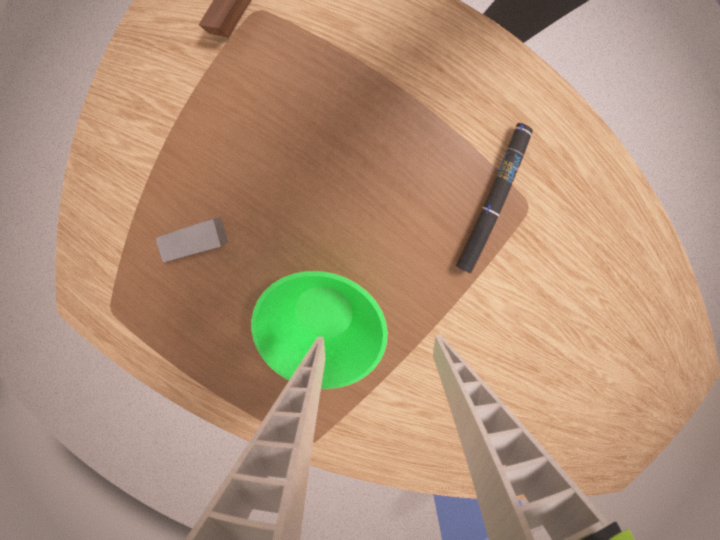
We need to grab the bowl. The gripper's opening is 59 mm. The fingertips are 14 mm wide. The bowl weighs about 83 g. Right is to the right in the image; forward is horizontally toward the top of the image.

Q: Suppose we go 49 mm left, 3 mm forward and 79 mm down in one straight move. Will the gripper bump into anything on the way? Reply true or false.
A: true
